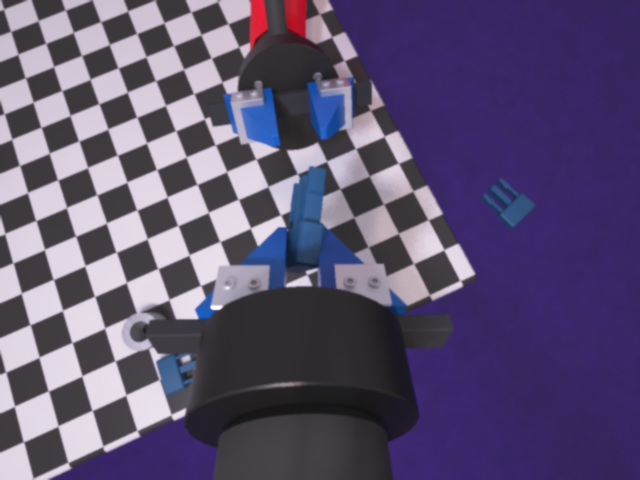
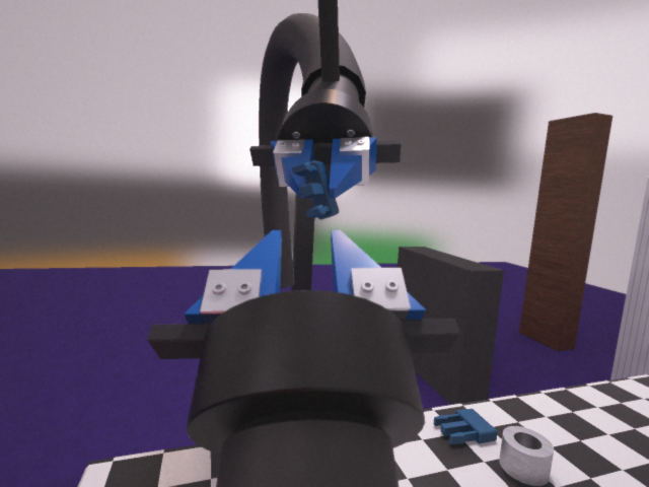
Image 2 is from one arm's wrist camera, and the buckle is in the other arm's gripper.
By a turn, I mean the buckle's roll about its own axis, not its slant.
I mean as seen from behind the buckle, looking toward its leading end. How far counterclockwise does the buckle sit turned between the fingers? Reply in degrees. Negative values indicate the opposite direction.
-17
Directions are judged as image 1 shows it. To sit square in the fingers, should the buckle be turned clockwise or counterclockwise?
Counterclockwise
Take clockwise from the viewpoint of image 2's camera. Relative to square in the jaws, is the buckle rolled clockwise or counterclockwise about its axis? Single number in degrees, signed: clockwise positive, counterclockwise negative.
-17
